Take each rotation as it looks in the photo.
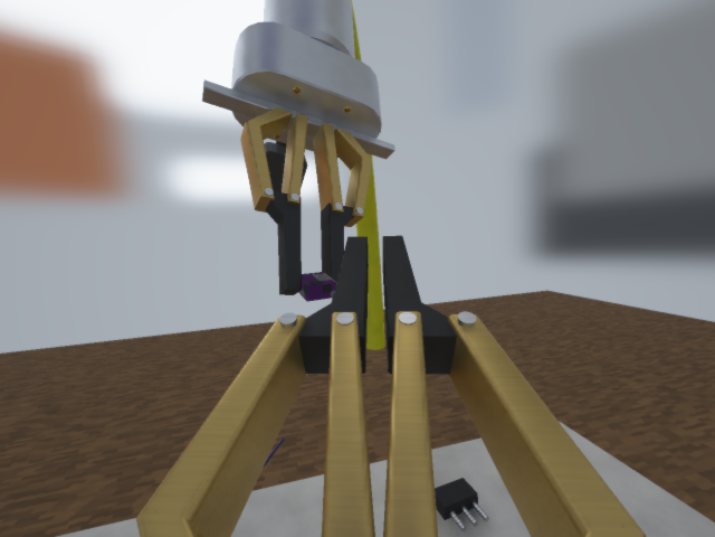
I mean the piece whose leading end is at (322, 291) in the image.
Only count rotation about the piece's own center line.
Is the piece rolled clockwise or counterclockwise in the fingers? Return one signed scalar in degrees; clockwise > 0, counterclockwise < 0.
-11
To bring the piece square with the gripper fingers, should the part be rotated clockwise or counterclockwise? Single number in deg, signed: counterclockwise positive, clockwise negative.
-11
